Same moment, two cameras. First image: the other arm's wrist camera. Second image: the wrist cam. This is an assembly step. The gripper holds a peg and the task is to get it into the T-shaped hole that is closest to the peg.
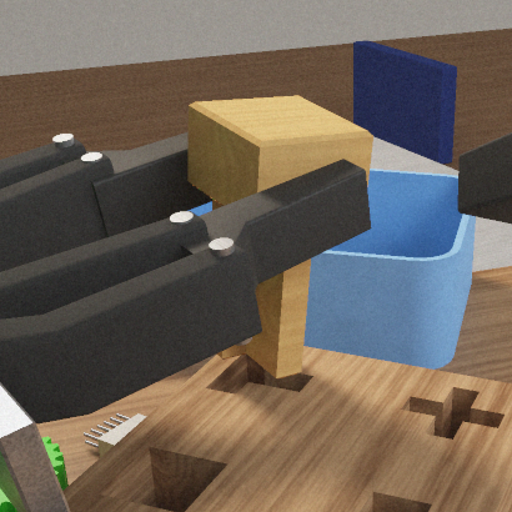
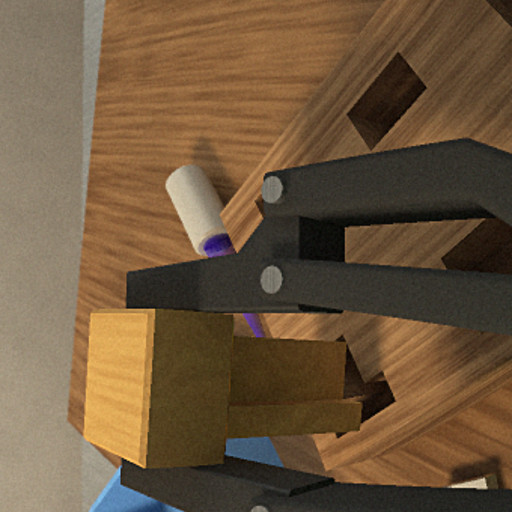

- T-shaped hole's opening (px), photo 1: (266, 376)
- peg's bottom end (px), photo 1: (265, 359)
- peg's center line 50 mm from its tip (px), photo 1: (277, 169)
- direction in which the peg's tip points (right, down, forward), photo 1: [-0.14, 0.84, 0.53]
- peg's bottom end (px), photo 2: (336, 383)
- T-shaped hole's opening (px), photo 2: (348, 381)
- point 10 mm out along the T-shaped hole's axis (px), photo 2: (322, 384)
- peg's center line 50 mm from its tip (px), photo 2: (165, 382)
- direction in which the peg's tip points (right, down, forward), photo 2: [0.91, 0.06, 0.40]
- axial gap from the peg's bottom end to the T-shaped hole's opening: 5 mm
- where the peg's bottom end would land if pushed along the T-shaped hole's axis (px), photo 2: (348, 381)
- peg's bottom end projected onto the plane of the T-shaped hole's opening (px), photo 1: (266, 375)
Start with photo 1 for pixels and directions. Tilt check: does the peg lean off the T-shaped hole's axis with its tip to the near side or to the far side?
far side
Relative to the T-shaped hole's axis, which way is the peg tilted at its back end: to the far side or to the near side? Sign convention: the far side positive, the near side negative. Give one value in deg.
-2
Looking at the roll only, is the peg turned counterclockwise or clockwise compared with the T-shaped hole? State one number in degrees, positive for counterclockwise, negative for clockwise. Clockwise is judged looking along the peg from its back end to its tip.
-32
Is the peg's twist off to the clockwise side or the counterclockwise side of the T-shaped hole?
clockwise
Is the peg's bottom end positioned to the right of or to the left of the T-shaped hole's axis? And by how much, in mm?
0 mm
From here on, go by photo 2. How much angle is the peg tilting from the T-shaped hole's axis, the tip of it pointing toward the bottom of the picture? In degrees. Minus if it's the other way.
5
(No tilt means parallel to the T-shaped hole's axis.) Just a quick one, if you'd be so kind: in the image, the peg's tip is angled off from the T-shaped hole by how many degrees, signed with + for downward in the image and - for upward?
+5°
